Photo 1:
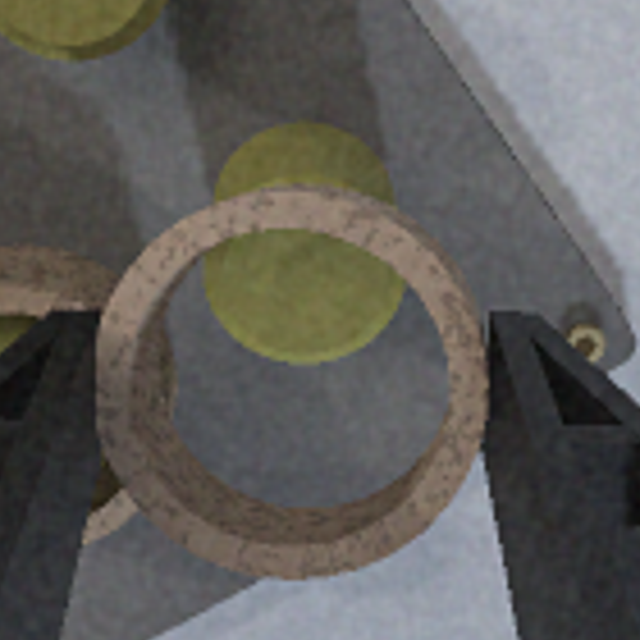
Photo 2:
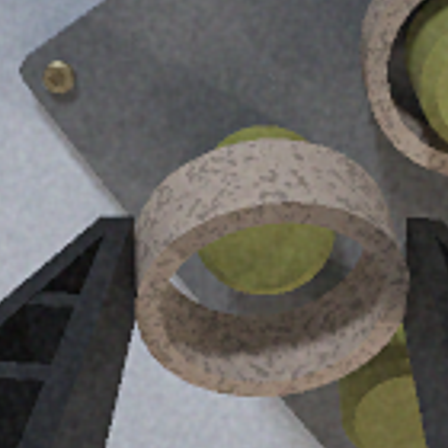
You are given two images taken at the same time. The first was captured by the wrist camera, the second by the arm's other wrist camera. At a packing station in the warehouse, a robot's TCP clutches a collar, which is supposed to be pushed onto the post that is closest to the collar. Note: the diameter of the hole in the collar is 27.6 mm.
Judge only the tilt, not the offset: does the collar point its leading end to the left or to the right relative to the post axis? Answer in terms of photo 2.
Left
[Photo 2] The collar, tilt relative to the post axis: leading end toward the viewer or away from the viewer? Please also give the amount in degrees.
16° toward
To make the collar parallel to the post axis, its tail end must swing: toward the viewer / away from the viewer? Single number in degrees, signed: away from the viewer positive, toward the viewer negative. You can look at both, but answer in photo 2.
-16
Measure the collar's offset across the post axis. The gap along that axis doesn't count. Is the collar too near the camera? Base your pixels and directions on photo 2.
Yes
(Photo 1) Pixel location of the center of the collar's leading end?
[304, 365]
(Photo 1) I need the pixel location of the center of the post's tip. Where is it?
[304, 279]
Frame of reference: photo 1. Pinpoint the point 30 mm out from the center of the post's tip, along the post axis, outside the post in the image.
[304, 424]
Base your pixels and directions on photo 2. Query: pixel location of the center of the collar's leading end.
[263, 241]
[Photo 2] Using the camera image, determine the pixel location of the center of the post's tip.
[263, 239]
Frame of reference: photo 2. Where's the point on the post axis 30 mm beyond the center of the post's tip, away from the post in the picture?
[260, 351]
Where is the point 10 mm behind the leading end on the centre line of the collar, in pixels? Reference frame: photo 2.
[272, 294]
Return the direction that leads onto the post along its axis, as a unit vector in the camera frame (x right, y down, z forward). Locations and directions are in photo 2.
[0.05, -0.22, 0.98]
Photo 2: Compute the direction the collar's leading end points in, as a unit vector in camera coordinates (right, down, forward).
[-0.08, -0.47, 0.88]
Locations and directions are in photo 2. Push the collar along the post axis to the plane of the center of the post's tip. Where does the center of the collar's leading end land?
[263, 211]
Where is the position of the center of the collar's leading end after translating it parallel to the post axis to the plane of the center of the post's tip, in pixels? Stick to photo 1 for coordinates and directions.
[304, 321]
